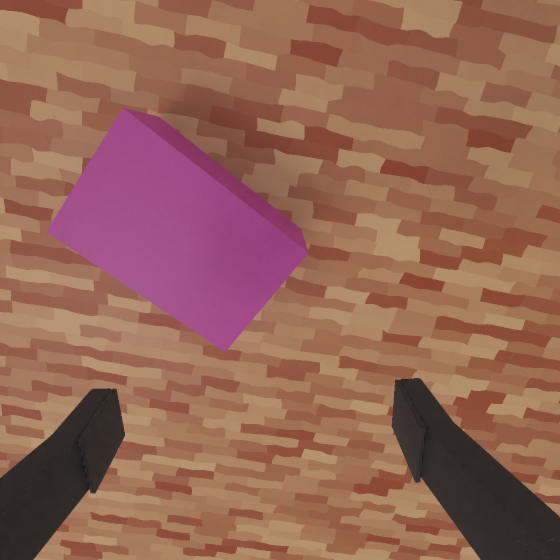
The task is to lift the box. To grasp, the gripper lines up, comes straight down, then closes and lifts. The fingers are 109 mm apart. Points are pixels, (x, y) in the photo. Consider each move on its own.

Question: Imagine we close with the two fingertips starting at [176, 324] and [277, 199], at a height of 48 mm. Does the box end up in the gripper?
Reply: Yes.

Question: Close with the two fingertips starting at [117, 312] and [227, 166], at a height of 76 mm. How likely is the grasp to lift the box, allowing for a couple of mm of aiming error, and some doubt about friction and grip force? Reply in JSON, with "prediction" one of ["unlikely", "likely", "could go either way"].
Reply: {"prediction": "unlikely"}

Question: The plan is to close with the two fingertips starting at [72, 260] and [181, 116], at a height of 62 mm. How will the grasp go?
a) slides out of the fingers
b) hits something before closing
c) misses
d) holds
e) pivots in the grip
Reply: d

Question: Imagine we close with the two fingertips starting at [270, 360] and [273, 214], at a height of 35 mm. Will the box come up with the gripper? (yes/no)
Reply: no

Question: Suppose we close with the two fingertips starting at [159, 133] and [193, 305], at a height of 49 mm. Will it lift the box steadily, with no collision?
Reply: No

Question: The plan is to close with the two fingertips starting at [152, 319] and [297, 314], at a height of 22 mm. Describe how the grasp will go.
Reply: It slips out as the fingers close.

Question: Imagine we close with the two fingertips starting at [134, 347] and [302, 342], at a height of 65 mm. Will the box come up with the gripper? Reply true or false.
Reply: false

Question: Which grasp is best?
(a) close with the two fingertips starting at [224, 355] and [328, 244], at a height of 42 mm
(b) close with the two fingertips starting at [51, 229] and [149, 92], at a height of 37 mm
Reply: (b)

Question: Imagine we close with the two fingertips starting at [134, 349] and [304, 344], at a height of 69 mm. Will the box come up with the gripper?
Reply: No
